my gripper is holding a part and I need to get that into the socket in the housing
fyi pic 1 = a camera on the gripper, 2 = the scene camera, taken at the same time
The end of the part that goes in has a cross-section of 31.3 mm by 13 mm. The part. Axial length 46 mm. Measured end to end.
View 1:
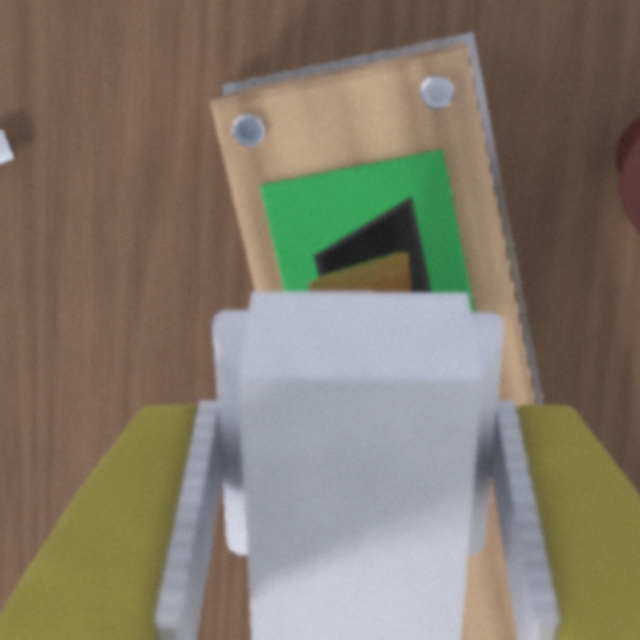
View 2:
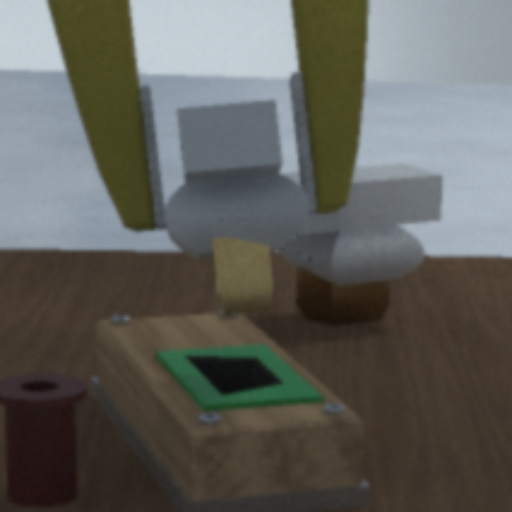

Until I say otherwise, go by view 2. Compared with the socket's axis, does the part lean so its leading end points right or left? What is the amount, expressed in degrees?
Right, 6.6 degrees
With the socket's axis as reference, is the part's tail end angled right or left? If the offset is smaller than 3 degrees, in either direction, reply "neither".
Left
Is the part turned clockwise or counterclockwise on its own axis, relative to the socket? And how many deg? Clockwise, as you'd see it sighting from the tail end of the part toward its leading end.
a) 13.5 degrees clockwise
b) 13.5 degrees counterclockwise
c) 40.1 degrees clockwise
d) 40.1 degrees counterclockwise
a
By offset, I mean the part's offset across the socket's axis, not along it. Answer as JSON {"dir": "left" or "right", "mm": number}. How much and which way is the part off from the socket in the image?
{"dir": "right", "mm": 2.5}
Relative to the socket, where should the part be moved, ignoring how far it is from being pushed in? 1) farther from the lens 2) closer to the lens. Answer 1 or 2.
1
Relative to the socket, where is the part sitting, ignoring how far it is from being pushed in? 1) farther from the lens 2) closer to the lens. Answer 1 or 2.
2
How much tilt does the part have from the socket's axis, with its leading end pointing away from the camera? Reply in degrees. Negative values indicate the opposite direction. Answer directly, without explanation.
-15.9
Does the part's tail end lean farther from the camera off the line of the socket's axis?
Yes
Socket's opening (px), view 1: (382, 319)
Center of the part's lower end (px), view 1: (357, 328)
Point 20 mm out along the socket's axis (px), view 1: (370, 363)
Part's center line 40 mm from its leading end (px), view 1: (357, 540)
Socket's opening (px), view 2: (236, 372)
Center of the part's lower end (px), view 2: (247, 311)
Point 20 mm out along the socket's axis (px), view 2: (236, 292)
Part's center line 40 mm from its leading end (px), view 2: (227, 144)
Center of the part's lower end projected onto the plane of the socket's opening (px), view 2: (247, 376)
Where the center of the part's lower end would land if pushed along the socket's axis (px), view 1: (367, 295)
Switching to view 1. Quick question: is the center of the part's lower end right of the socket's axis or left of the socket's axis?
Left
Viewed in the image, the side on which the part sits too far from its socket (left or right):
Left
